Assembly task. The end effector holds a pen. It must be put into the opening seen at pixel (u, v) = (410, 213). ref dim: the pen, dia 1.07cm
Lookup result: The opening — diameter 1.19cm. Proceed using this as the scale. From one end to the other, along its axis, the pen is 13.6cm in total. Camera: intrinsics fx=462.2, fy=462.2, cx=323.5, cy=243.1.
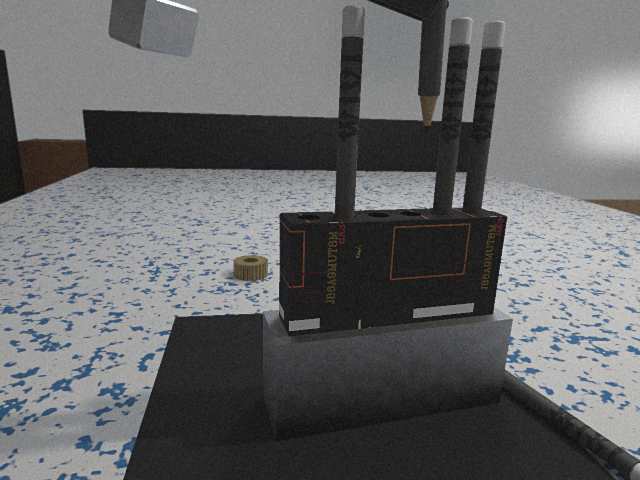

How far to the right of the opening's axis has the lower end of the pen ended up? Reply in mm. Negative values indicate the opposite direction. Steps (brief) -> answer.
Bottom at [426, 135], opening at [410, 213]
Gap along the axis ≈ 44.3 mm
Pushed straight in, it lands at [418, 220]
Its miss has a component of 8.3 px right
Scale that way ≈ 1.85 px/mm
Offset = 8.3 / 1.85 = 4.5 mm
So: 4.5
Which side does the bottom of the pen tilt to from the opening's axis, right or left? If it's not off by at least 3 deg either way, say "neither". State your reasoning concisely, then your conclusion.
Bottom at [426, 135]
50 mm back along its center line: [433, 26]
If it were straight, that would be at [436, 27]
The difference has a component of 3.1 px left
At about 2.17 px/mm, that's 3.1 / 2.17 = 1.4 mm
Its tail end leans asin(1.4 / 50) = 2° that way, so its bottom points right
So: neither
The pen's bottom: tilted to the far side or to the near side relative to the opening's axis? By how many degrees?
Far side, 8 deg
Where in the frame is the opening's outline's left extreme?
[400, 213]
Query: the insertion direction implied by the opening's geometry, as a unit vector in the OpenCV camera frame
[-0.03, 0.96, 0.28]
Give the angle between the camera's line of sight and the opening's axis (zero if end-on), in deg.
78 deg
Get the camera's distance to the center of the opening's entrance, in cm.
26.7 cm
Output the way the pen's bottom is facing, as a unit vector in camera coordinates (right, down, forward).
[0.02, 0.91, 0.40]
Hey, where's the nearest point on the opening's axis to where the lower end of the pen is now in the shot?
[417, 133]
